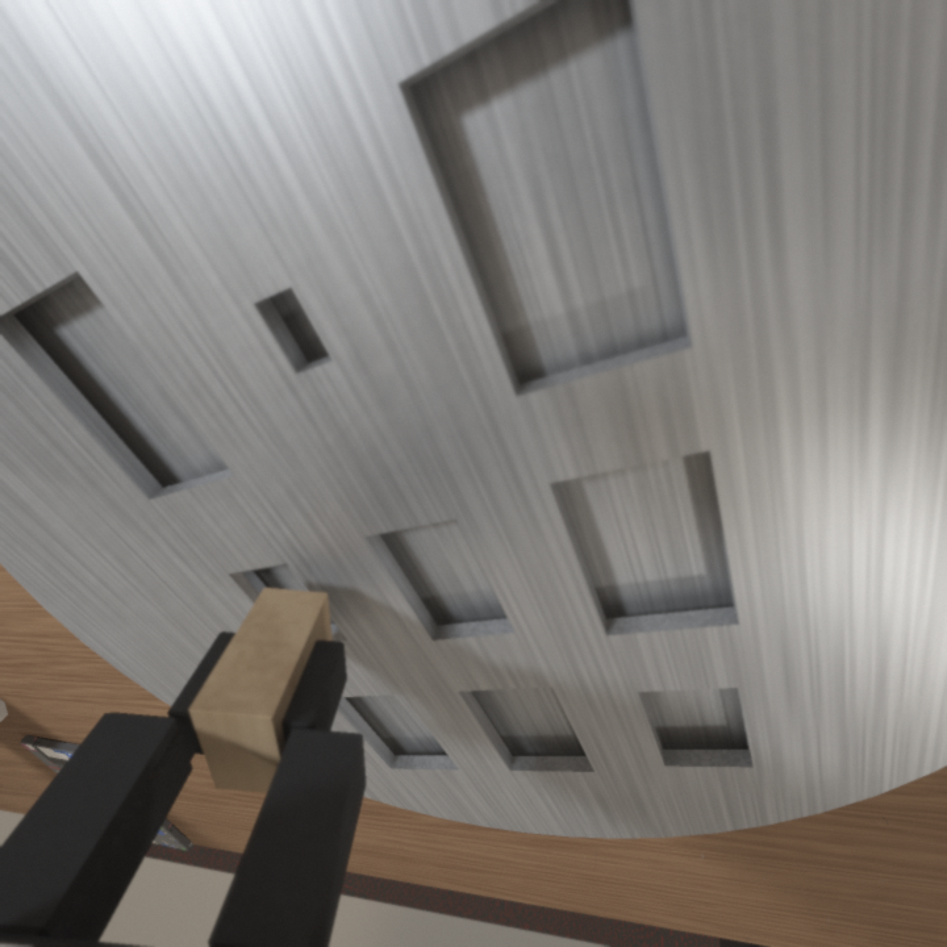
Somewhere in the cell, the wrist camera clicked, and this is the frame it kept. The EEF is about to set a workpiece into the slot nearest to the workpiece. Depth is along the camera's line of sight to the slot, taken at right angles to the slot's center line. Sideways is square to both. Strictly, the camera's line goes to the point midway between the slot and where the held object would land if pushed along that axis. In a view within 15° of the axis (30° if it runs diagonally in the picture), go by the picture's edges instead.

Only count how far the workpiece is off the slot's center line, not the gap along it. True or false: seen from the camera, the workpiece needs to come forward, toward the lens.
False
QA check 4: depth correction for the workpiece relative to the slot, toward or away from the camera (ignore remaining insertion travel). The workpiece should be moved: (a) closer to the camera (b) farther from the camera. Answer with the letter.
b
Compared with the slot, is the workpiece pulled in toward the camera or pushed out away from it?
Pulled in
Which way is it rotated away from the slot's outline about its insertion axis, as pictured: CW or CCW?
CW
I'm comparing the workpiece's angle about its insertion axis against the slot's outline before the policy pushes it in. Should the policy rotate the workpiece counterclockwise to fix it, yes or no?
Yes.
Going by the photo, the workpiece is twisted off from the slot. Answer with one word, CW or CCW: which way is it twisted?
CW
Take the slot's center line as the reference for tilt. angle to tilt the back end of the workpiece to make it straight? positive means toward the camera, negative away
-10°
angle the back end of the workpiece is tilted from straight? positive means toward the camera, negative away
+10°
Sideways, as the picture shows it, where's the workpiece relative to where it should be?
Too far right
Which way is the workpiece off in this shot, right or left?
It's off to the right.
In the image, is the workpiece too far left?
No
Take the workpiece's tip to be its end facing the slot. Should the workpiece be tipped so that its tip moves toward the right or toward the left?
Its tip should move toward the right.
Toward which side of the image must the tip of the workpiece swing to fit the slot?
Right
